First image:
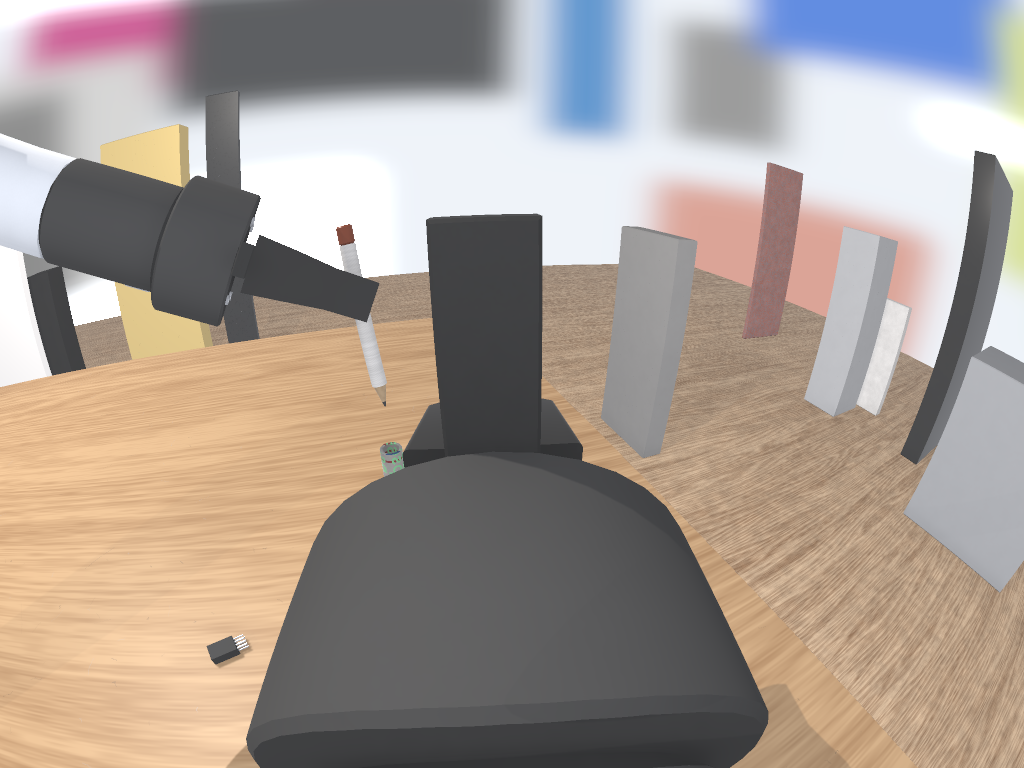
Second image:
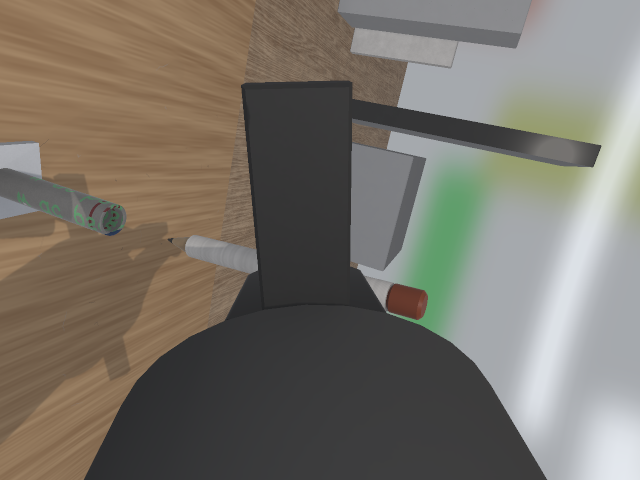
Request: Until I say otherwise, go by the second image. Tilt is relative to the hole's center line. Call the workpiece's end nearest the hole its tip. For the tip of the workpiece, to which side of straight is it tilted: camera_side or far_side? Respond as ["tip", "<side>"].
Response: ["tip", "far_side"]
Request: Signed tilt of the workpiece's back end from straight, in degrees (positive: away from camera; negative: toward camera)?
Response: -10°
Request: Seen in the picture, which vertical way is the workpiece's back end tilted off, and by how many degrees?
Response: Up, 3°
